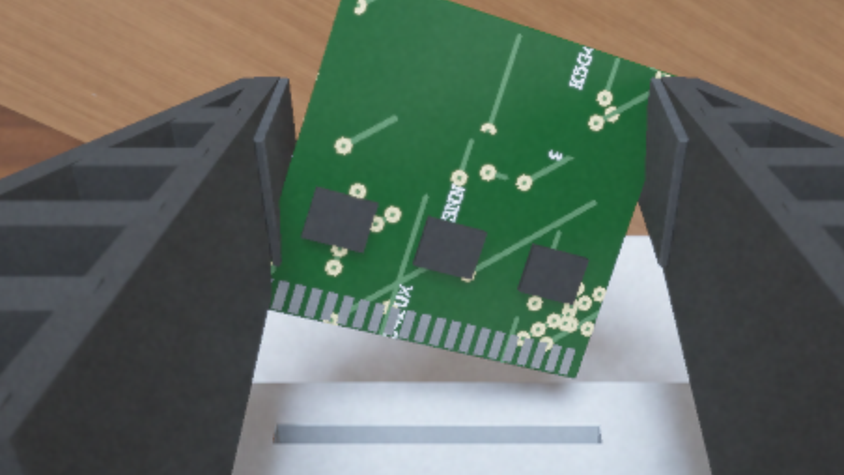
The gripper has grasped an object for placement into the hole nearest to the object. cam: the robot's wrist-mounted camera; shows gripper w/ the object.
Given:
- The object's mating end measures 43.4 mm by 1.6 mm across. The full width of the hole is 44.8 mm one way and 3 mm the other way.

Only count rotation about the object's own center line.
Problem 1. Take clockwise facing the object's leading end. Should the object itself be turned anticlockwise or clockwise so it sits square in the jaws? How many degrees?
anticlockwise, 12 degrees
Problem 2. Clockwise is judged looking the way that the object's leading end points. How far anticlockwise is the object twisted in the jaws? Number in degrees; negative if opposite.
12
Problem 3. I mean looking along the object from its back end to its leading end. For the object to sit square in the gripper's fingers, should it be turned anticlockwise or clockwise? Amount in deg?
clockwise, 12 degrees
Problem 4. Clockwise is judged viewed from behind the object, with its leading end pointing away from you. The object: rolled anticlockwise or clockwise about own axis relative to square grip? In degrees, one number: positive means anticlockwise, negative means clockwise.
12
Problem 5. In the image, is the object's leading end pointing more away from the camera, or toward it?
away
